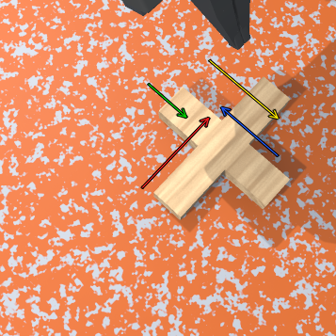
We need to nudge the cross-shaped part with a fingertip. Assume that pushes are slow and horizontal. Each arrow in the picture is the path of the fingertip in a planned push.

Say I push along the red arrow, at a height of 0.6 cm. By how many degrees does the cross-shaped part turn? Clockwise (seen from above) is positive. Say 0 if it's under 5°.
29
